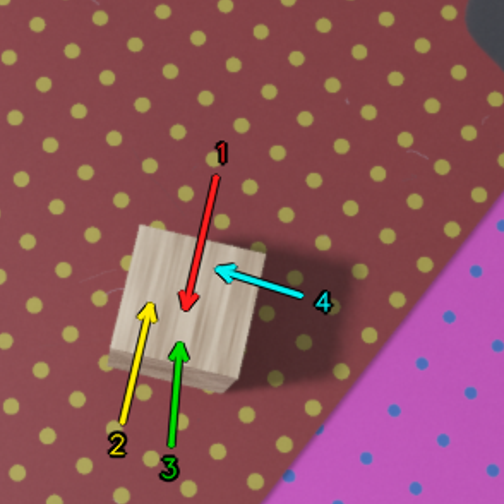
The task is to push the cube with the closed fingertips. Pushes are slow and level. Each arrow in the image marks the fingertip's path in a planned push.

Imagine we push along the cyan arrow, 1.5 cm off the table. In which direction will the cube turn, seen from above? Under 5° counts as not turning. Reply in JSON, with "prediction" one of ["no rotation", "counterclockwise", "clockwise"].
{"prediction": "counterclockwise"}
